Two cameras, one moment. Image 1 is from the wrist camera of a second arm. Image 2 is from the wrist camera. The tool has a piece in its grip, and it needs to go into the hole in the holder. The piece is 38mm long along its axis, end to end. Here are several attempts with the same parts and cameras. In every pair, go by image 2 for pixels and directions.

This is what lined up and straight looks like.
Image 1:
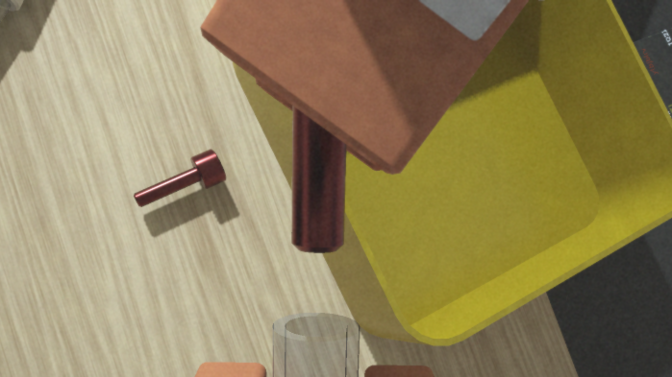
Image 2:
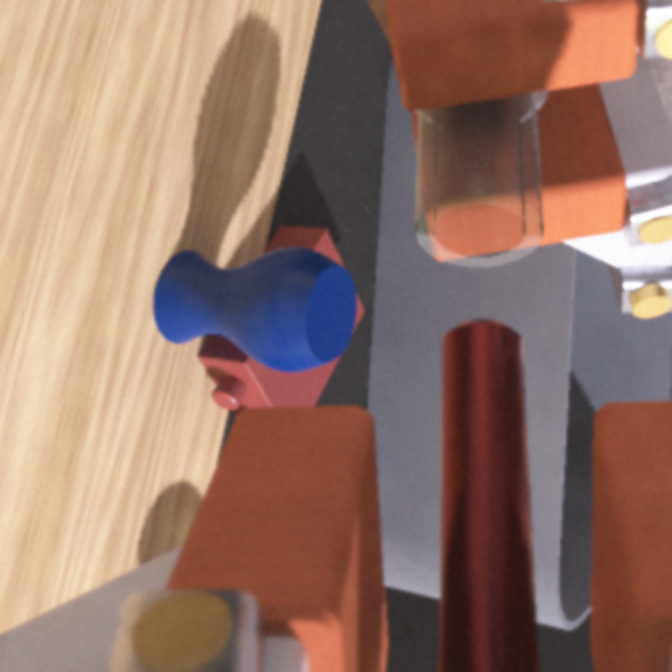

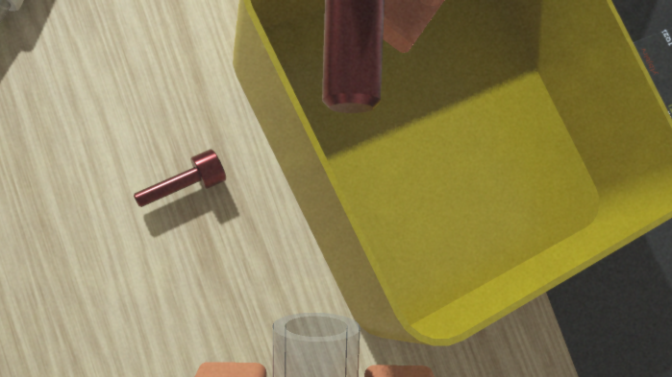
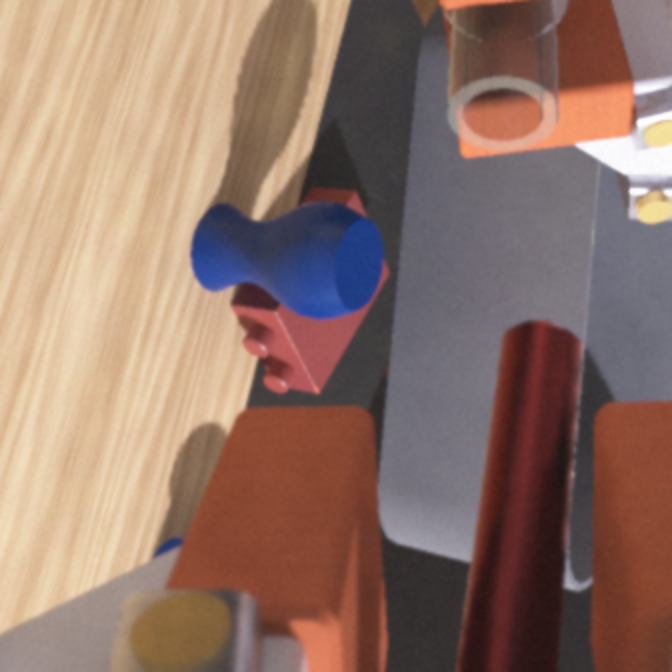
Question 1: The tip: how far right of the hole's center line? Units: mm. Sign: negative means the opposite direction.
3.5

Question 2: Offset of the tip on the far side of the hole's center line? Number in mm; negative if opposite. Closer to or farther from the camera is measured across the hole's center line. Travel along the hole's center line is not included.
-3.6
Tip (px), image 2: (543, 335)
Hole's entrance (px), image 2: (502, 115)
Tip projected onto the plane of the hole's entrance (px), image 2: (538, 90)
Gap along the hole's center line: 26.6 mm

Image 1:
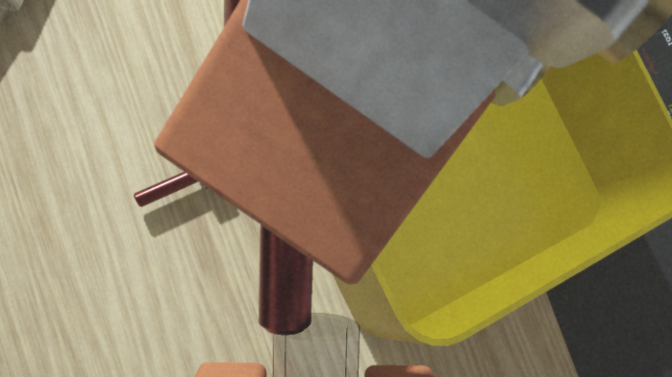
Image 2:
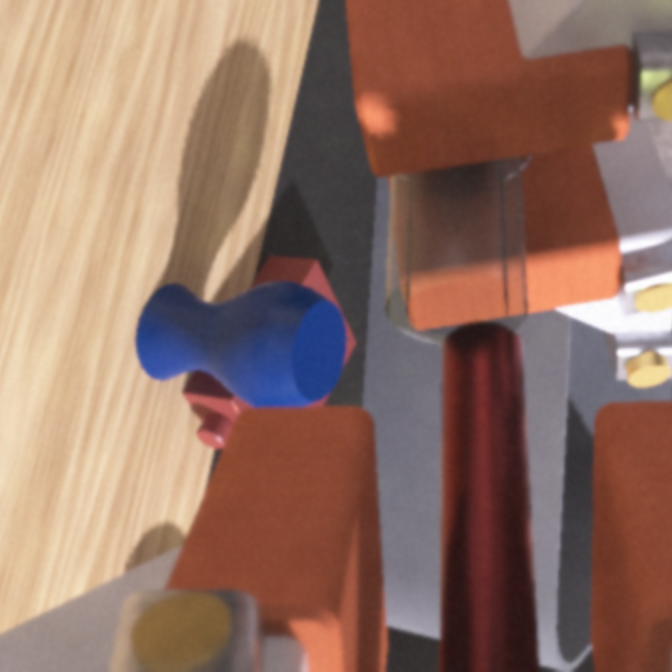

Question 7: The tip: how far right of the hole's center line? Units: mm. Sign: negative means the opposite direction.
2.0

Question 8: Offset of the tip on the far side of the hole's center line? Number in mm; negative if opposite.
3.8
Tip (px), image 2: (482, 336)
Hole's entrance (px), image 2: (456, 310)
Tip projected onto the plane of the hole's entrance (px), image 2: (482, 334)
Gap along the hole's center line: 0.2 mm

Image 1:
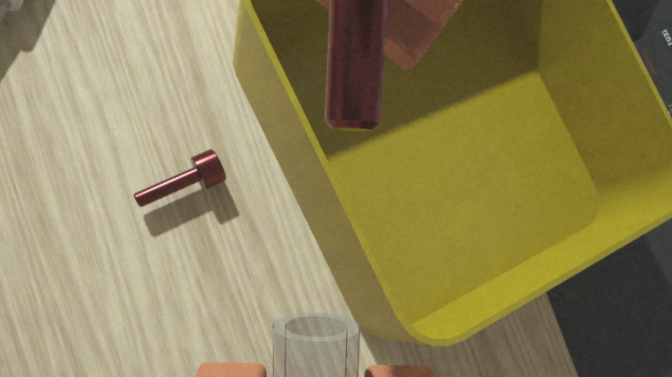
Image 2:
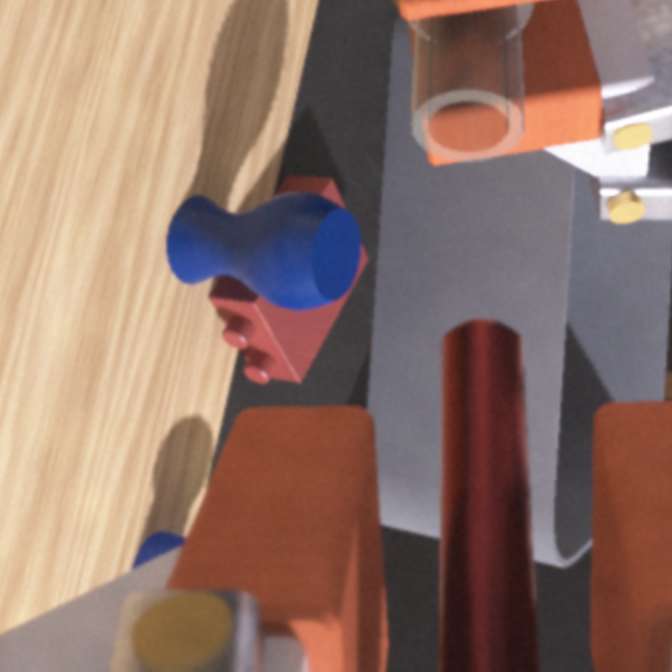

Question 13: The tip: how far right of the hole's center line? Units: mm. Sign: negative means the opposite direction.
1.1

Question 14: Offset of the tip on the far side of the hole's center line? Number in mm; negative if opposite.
-3.9
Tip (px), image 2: (482, 333)
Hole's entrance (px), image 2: (468, 127)
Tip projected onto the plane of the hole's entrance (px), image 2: (479, 101)
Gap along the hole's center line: 24.5 mm

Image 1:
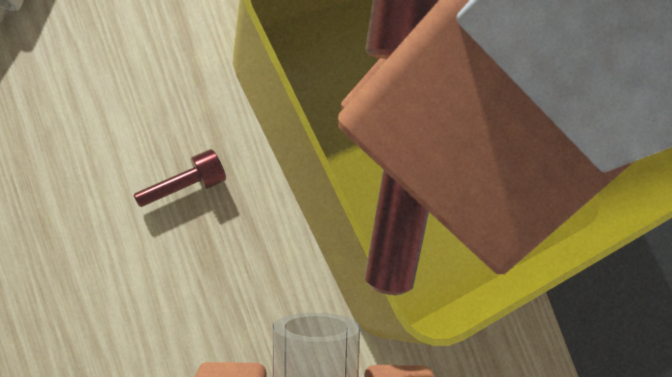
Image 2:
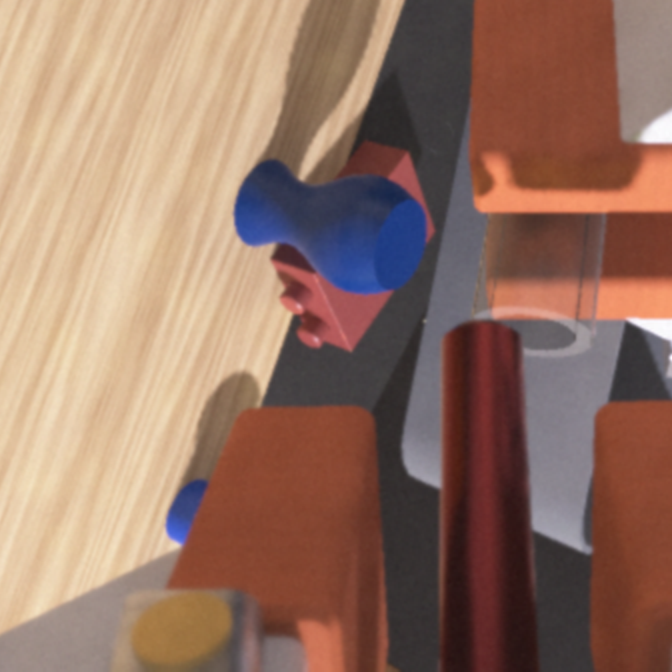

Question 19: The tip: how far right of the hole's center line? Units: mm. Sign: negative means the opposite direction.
-4.1

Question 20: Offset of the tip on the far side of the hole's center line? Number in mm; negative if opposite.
-9.1
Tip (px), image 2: (482, 333)
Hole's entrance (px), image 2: (531, 333)
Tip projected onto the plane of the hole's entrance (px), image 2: (489, 284)
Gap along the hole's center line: 4.4 mm
